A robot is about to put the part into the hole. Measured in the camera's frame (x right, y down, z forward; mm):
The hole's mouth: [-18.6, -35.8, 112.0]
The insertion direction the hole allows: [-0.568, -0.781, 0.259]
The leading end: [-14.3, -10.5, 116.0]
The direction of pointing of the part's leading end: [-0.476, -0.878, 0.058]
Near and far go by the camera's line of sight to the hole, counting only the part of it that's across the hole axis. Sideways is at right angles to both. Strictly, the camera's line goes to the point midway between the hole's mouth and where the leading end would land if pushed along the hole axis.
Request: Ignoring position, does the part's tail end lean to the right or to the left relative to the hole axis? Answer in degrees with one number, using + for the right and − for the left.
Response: -8

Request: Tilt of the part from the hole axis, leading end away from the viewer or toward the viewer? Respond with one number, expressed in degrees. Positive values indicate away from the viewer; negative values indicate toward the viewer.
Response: -12

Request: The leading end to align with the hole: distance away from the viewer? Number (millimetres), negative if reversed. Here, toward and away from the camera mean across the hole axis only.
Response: -9.7

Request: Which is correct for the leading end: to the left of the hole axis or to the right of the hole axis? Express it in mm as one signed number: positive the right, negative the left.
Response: -11.4
